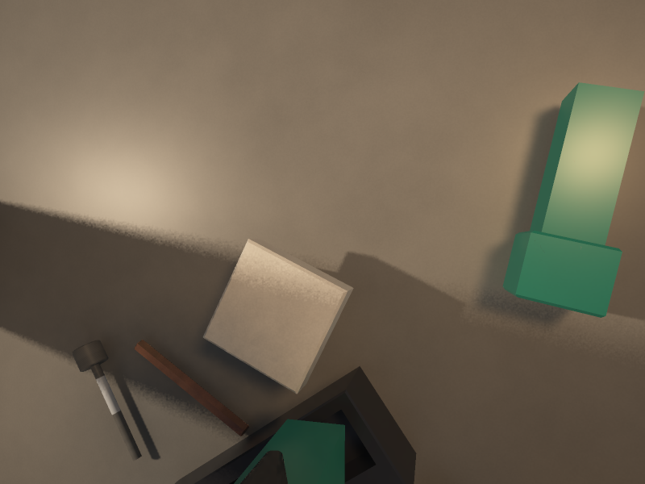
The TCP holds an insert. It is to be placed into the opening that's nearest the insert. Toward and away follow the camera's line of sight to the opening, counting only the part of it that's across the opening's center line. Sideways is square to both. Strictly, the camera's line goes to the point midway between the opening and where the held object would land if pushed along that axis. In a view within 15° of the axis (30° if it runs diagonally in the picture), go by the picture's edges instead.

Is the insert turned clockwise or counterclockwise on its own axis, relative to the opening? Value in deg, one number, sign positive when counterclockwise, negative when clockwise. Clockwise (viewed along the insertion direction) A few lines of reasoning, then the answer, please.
Across its tip, its midline runs from (287,448) to (344,455)
Matched to the opening, that would run from (292,465) to (339,437)
So it's rolled about 35° clockwise
Final answer: -35
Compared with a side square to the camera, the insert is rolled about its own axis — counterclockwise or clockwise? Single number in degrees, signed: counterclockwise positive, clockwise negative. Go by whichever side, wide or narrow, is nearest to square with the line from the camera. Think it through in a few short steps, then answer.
Across its tip, its midline runs from (287,448) to (344,455)
Square to the camera, that would run from (290,434) to (341,469)
So it's rolled about 28° counterclockwise
Final answer: +28
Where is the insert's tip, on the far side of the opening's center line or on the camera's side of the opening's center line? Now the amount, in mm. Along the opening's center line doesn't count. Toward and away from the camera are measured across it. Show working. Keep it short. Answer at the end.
Tip at (315,451), opening at (333,451)
Gap along the axis ≈ 12.1 mm
Pushed straight in, it lands at (323,437)
Its miss has a component of 6.8 px towards the camera
Scale that way ≈ 2.5 px/mm
Offset = 6.8 / 2.5 = 2.7 mm
Final answer: 2.7 mm to the camera's side
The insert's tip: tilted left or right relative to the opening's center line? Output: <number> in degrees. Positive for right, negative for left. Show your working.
Tip at (315,451)
10 mm back along its center line: (307,465)
If it were straight, that would be at (307,465)
The difference has a component of 0.0 px right
At about 3.05 px/mm, that's 0.0 / 3.05 = 0.0 mm
Its tail end leans asin(0.0 / 10) = 0° that way
Final answer: 0
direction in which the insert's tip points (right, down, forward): [0.23, 0.01, 0.97]
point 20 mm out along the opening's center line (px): (320,478)
